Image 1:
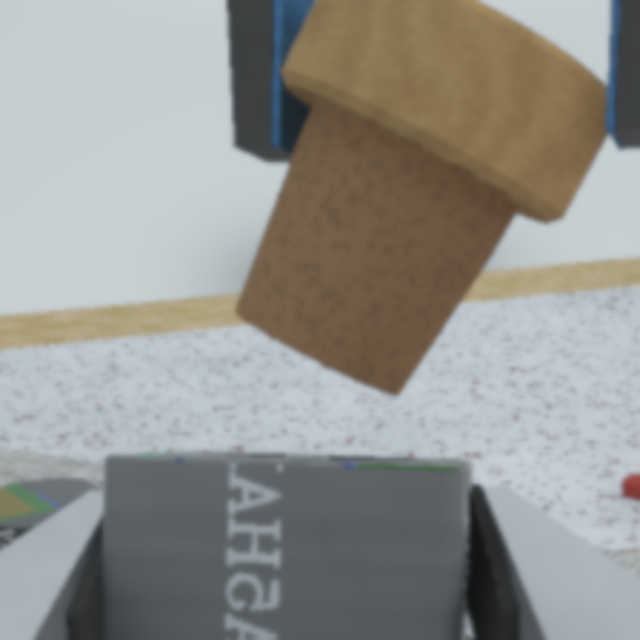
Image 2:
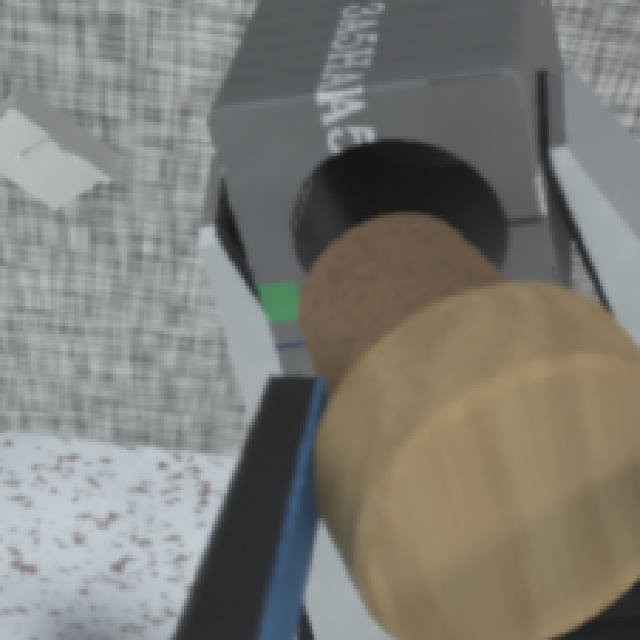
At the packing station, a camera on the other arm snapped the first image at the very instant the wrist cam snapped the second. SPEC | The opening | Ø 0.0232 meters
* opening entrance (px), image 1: (315, 457)
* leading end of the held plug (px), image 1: (317, 353)
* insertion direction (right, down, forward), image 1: [-0.03, 1.00, 0.07]
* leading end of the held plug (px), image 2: (388, 295)
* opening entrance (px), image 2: (399, 234)
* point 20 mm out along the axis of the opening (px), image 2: (377, 349)
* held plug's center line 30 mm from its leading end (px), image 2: (513, 483)
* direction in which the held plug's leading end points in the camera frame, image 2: [-0.39, -0.47, 0.79]
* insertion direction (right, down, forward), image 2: [0.06, -0.52, 0.85]
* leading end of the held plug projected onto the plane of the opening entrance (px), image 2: (398, 237)
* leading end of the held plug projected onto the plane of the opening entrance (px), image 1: (314, 457)
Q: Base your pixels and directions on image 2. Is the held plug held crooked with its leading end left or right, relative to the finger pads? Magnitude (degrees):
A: left, 27°
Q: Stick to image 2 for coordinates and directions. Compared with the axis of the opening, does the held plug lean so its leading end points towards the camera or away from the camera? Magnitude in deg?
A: away, 5°
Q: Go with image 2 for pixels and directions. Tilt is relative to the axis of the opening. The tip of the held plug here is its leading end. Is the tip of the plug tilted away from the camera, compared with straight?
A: Yes
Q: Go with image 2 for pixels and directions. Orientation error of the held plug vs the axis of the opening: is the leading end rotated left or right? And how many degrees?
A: left, 26°
